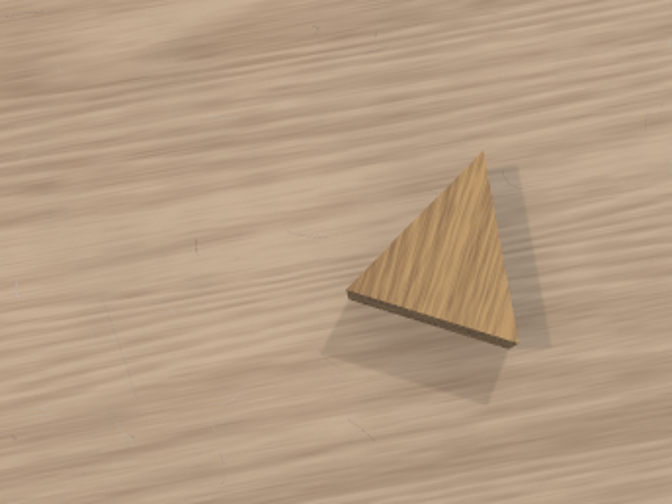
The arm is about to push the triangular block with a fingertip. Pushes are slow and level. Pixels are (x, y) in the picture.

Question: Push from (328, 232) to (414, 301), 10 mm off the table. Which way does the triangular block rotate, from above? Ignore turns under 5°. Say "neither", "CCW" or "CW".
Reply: CCW
